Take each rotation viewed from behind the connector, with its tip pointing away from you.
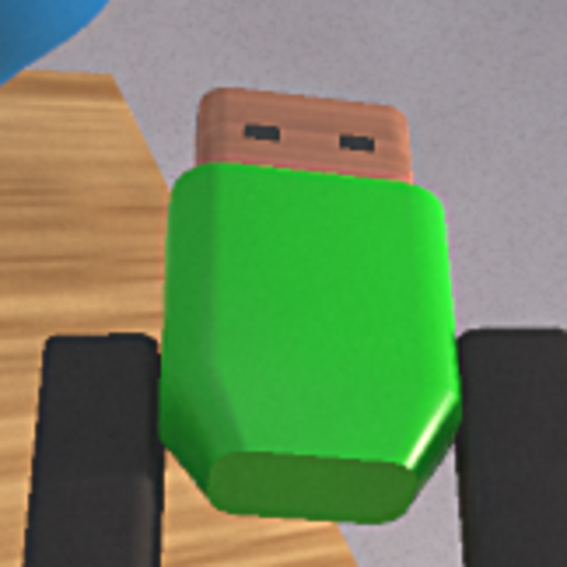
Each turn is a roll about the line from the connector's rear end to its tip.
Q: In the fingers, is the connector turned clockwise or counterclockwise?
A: clockwise
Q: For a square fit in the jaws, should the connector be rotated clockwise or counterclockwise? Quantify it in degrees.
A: counterclockwise, 10°
